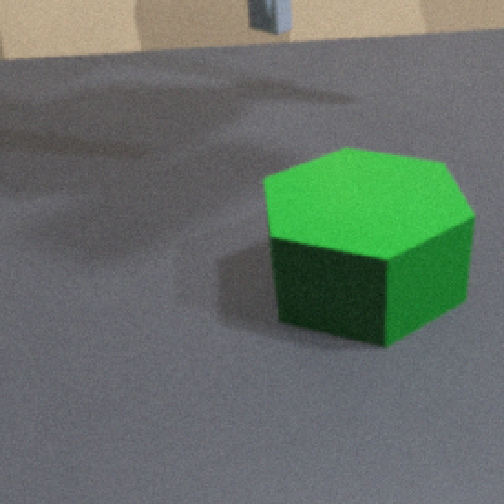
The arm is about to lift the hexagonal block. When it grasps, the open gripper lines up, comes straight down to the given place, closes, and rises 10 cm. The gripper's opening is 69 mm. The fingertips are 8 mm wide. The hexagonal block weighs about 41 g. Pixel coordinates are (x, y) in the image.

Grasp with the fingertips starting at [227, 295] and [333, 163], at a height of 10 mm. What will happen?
It slips out as the fingers close.
